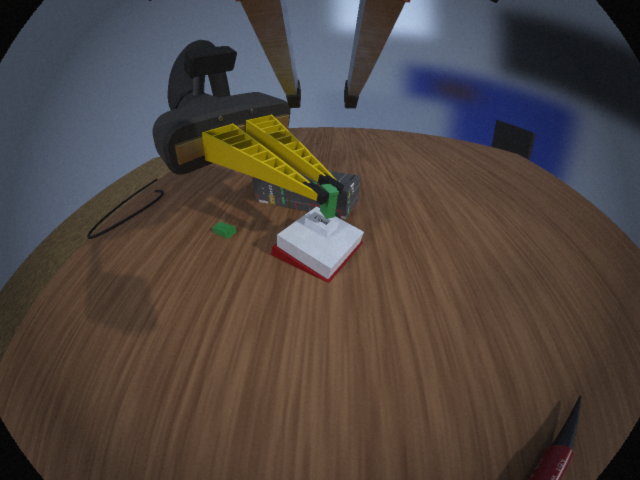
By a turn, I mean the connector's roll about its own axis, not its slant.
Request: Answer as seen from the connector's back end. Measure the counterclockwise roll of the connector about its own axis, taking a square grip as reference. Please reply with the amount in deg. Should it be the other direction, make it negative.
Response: -23
